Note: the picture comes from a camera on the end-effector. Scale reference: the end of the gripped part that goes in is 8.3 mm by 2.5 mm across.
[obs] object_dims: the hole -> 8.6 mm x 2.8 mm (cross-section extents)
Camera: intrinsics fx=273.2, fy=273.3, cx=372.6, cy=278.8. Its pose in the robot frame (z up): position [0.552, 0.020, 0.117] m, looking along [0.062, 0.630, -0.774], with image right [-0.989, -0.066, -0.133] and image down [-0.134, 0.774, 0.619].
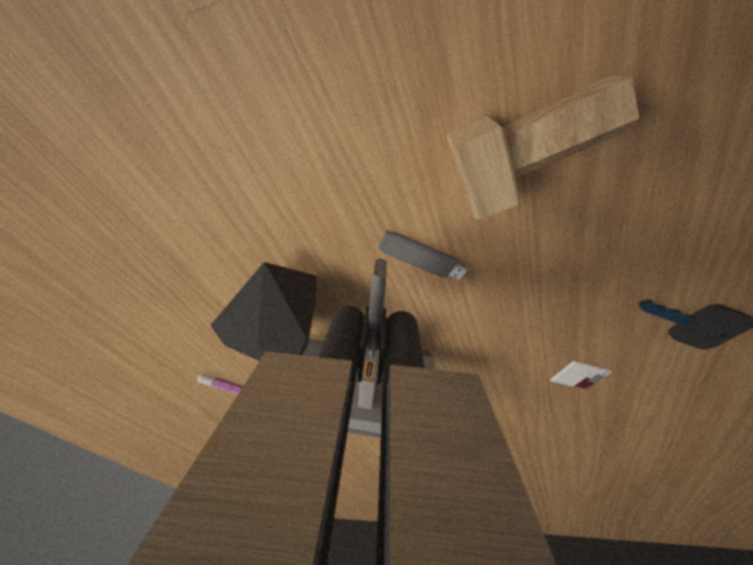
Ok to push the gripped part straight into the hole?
Not yet. Turn the gripped part 3.1 degrees clockwise, as seen from its rear end. Then guide it straight in.

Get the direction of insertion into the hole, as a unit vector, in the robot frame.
[0.00, 1.00, 0.00]

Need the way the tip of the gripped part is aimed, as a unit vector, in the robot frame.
[0.00, 1.00, 0.00]

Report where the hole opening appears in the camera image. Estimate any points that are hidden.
[369, 369]

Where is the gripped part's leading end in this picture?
[372, 349]

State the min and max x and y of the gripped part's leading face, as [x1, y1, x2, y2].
[369, 342, 375, 357]

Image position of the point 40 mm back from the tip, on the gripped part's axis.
[379, 279]

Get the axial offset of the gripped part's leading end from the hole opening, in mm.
16 mm

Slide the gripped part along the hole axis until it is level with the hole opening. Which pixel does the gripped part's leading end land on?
[370, 370]

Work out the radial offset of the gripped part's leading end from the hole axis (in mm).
1 mm
